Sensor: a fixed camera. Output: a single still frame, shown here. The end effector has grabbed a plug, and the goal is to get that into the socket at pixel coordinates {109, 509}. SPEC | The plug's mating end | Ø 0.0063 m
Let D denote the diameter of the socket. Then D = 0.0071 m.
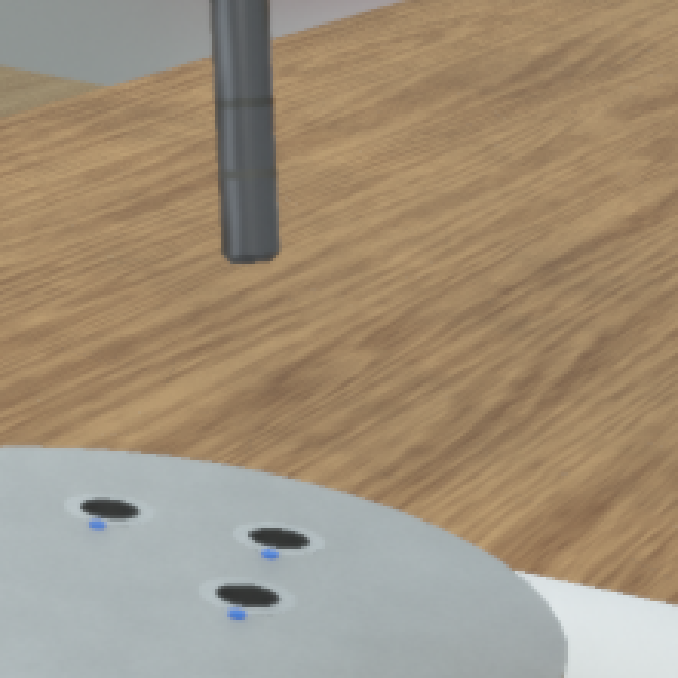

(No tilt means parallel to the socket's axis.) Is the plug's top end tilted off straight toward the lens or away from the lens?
Away from the lens, 11 degrees.

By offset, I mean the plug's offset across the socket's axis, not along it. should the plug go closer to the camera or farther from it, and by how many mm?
farther from the camera, 14.7 mm

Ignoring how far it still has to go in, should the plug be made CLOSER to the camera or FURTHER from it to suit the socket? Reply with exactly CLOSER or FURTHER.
FURTHER

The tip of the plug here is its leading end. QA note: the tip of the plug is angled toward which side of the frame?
Right

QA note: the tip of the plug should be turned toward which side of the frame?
Left

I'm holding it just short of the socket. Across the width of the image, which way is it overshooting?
To the right.

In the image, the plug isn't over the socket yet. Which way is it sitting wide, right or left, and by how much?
Right, 12.6 mm
